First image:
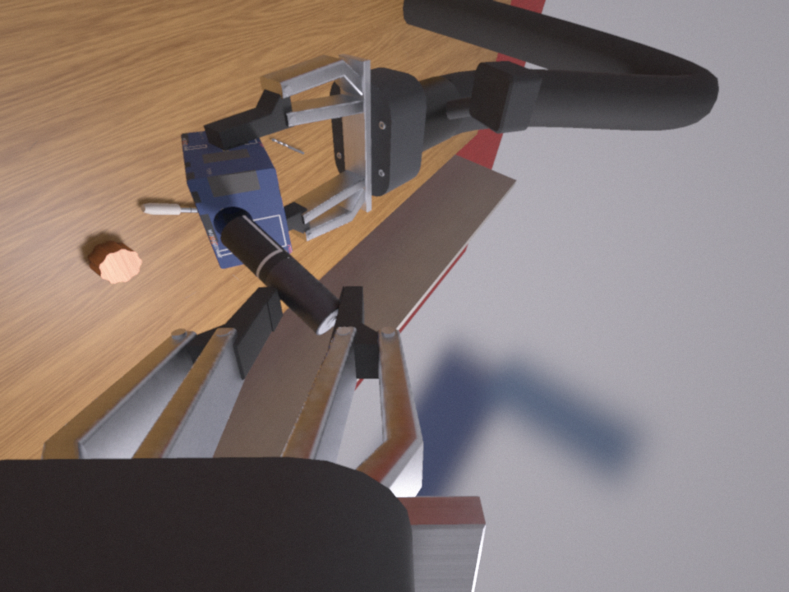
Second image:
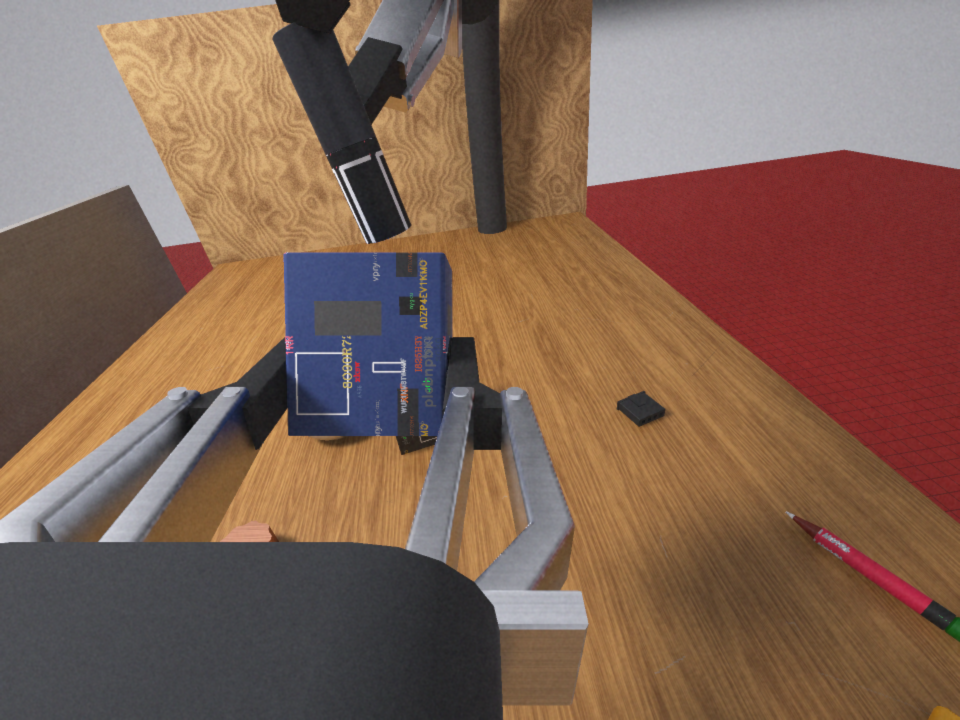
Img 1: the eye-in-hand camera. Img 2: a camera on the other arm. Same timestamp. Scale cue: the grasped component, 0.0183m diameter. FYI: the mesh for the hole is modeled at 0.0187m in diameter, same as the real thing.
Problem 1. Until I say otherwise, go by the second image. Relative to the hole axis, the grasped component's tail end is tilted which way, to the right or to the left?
Left

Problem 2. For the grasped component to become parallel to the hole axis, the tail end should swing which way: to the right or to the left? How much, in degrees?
Right, 23 deg

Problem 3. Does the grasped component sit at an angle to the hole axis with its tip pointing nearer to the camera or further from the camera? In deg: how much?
Further, 23 deg

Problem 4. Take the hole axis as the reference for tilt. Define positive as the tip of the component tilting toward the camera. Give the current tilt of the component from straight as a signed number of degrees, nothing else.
-23
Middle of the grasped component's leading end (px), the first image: (236, 230)
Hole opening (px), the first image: (233, 223)
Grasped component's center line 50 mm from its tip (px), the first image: (308, 298)
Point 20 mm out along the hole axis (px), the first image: (239, 245)
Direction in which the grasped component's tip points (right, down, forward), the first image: [-0.74, -0.65, 0.18]
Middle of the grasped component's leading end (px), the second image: (389, 234)
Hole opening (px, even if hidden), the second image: (383, 265)
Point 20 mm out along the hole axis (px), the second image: (382, 211)
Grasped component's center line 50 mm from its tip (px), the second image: (324, 84)
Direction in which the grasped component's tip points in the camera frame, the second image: [0.31, 0.82, 0.47]
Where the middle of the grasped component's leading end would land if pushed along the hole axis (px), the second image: (389, 265)
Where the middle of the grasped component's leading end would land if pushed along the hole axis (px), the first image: (233, 218)
